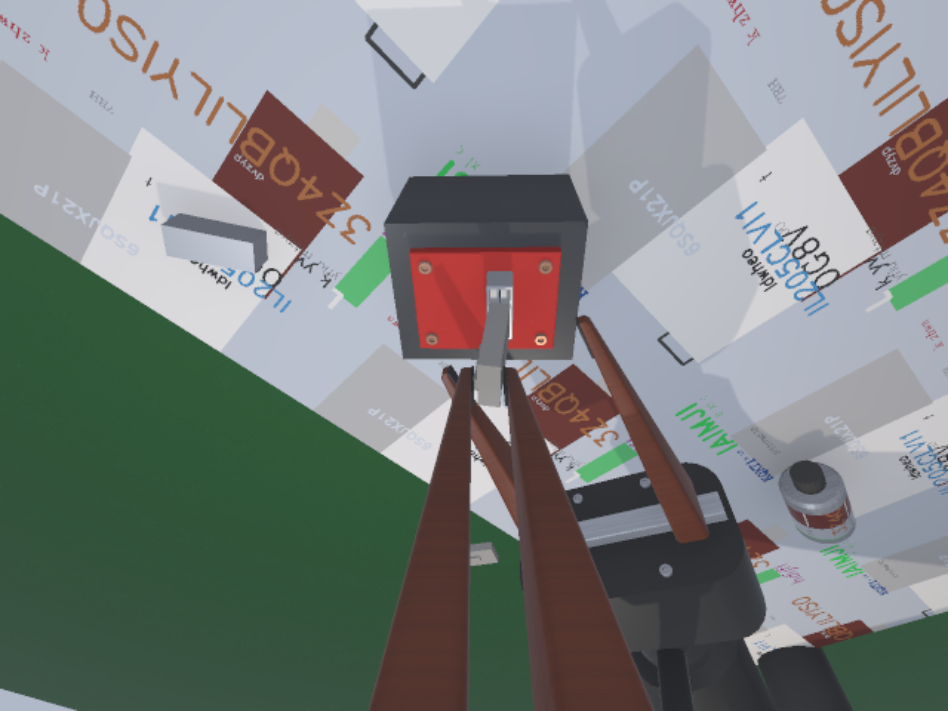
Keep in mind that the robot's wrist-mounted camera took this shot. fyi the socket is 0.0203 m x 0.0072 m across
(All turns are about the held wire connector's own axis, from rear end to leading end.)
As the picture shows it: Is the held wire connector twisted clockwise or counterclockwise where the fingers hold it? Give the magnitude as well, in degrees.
Counterclockwise, 2°
